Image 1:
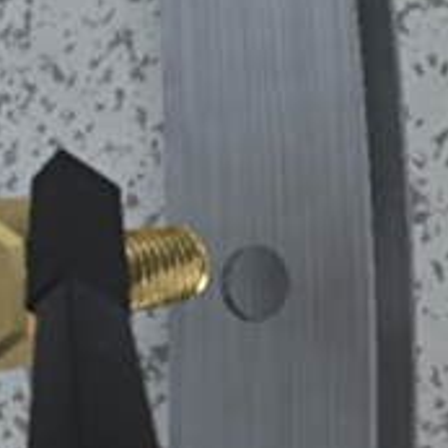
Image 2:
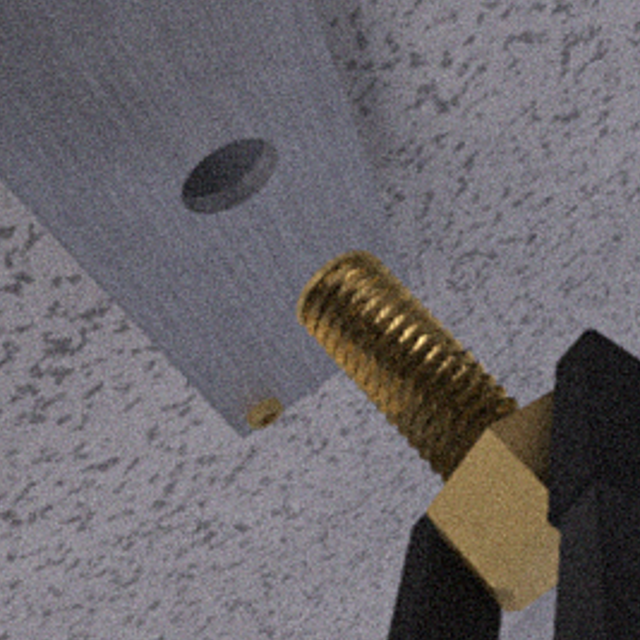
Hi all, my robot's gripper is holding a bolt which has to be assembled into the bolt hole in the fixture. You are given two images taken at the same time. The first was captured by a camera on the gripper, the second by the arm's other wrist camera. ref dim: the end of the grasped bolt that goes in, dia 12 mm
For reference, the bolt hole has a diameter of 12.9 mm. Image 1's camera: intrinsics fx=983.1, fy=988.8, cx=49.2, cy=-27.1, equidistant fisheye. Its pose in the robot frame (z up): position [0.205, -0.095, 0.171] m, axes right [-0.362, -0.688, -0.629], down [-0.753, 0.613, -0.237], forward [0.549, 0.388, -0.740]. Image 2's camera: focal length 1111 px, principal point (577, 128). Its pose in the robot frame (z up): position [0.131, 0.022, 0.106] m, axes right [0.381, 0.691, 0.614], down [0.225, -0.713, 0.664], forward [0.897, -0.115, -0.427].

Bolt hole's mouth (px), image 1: (254, 283)
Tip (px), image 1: (178, 263)
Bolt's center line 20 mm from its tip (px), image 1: (88, 275)
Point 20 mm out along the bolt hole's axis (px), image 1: (191, 286)
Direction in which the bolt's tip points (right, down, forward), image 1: [0.70, 0.14, 0.70]
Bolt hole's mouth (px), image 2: (230, 176)
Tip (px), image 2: (335, 286)
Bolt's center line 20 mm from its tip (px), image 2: (441, 399)
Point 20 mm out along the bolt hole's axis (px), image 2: (313, 294)
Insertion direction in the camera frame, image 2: [-0.61, -0.66, 0.43]
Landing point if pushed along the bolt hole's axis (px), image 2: (258, 177)
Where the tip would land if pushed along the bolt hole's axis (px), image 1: (238, 263)
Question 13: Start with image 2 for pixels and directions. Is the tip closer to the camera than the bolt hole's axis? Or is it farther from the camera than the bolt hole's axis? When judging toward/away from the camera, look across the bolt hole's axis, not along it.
Farther
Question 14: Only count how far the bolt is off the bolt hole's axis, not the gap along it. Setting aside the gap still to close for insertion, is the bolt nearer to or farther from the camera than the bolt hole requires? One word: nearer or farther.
farther
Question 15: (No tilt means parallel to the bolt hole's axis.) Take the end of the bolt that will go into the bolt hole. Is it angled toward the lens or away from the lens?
Away from the lens
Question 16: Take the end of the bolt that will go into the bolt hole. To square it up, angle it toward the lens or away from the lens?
Toward the lens
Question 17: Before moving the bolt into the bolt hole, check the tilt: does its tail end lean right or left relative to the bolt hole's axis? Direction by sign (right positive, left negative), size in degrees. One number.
6
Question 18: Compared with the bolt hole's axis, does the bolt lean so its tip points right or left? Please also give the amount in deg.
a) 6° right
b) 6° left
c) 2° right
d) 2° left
b
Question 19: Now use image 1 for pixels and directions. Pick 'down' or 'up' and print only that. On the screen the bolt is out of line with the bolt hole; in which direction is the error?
up
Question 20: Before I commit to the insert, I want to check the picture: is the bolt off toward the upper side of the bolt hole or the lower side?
It's off toward the upper side in the picture.
